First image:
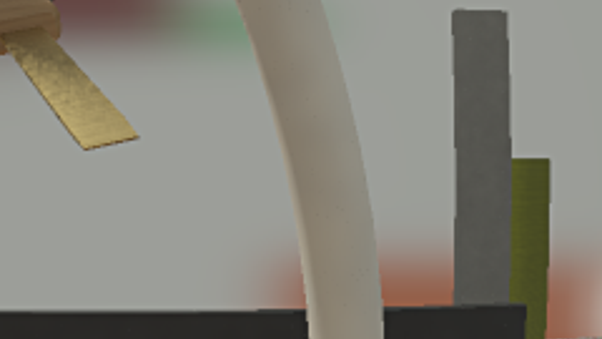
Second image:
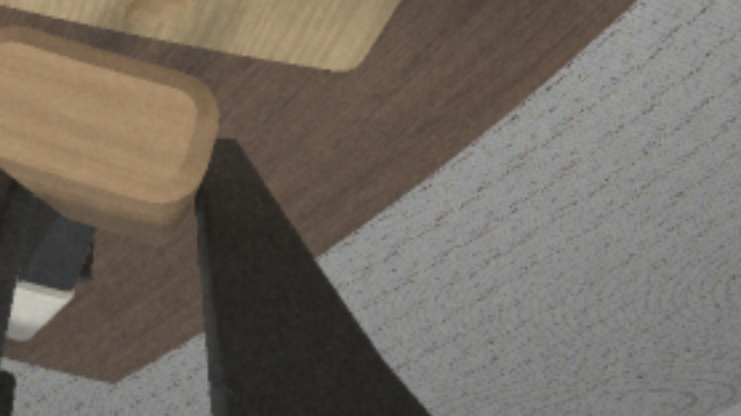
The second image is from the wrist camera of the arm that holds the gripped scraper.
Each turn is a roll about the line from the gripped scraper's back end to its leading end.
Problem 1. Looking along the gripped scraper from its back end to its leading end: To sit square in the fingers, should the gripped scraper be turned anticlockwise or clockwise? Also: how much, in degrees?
Anticlockwise, 17°
